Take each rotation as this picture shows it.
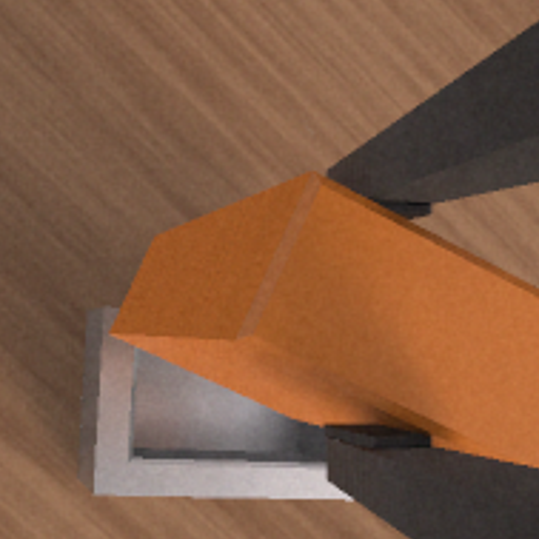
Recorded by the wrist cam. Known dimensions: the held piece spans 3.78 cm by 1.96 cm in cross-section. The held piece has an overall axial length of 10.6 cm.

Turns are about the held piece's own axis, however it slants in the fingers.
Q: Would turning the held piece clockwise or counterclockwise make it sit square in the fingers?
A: counterclockwise

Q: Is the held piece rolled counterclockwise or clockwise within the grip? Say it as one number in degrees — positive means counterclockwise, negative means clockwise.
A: -25
